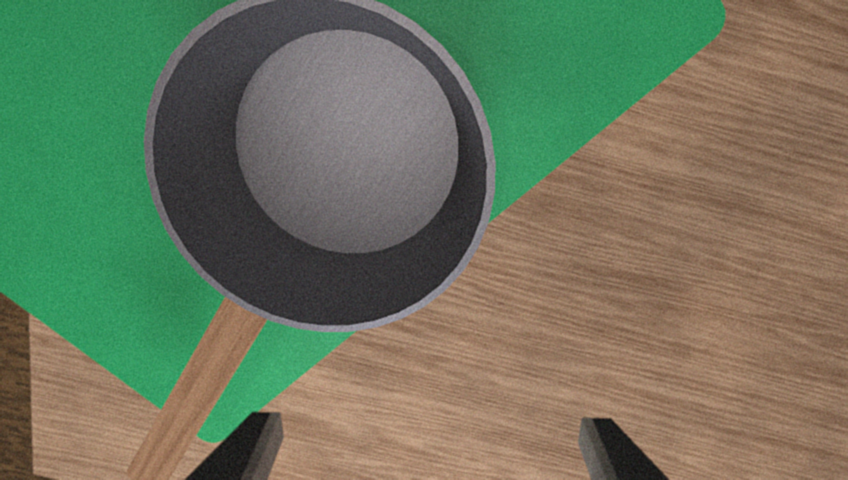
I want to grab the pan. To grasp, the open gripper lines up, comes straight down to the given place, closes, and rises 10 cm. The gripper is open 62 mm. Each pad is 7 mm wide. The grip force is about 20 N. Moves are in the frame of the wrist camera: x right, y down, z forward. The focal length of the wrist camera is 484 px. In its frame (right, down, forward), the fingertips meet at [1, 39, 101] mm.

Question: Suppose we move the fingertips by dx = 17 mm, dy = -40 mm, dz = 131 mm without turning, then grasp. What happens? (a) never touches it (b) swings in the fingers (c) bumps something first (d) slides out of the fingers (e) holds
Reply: b
